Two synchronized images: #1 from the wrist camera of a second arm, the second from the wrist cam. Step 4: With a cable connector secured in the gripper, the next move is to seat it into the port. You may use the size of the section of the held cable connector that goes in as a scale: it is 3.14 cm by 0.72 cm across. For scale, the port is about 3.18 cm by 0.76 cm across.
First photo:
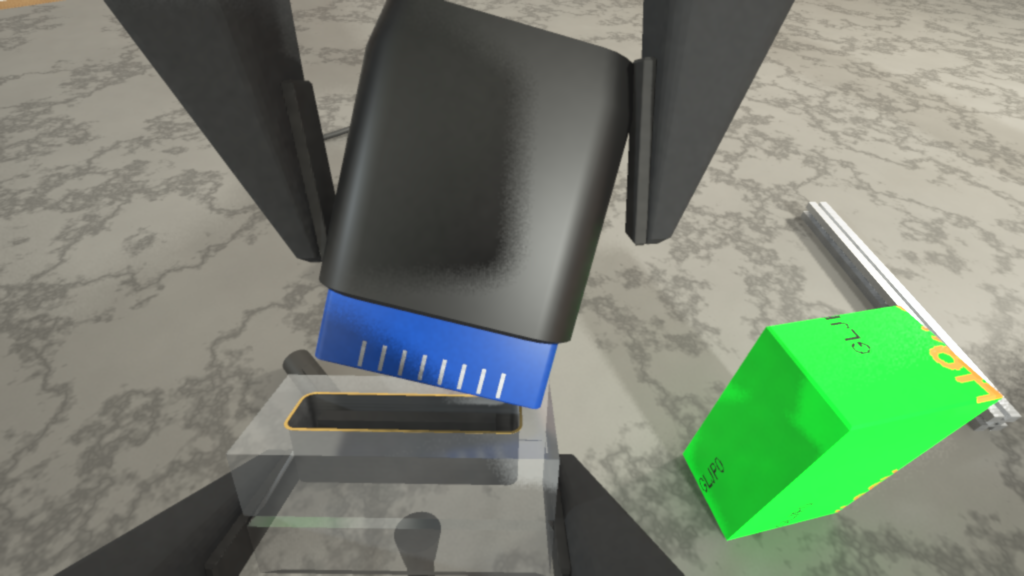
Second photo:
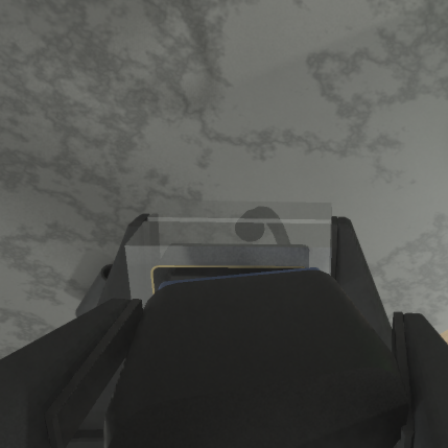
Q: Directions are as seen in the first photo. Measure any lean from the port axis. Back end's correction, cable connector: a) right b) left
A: b
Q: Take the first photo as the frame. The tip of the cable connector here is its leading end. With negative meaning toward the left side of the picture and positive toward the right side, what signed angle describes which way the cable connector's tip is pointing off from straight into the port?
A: -16°
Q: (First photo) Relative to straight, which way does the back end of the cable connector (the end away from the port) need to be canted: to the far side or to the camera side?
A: Camera side
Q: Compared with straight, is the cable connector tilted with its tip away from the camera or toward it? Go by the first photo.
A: It's tilted with its tip toward the camera.
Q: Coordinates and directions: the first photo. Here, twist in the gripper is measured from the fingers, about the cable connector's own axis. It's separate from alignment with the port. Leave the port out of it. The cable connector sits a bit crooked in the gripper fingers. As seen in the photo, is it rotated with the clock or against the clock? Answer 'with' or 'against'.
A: against
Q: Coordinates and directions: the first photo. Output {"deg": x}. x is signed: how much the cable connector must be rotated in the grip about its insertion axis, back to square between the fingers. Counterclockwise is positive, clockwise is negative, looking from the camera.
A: {"deg": -3}
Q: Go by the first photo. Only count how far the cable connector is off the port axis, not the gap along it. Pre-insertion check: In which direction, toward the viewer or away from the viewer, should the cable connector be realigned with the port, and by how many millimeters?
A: Toward the viewer, 0.8 mm
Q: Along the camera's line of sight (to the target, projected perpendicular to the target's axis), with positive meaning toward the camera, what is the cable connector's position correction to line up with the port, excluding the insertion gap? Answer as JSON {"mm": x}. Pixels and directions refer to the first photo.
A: {"mm": 0.8}
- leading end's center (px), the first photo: (432, 376)
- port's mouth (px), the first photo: (407, 411)
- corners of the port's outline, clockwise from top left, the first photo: (306, 393), (518, 397), (519, 432), (283, 428)
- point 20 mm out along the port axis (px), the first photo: (397, 282)
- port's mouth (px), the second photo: (231, 283)
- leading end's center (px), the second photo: (243, 291)
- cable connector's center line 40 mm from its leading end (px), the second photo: (265, 403)
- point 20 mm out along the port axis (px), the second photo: (208, 351)
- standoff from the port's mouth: 5.0 mm
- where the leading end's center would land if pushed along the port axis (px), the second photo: (247, 276)
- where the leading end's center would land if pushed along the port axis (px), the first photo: (433, 405)
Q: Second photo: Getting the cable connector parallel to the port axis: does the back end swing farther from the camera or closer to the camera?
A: farther
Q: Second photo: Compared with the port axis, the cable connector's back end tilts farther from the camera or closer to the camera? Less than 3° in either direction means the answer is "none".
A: closer
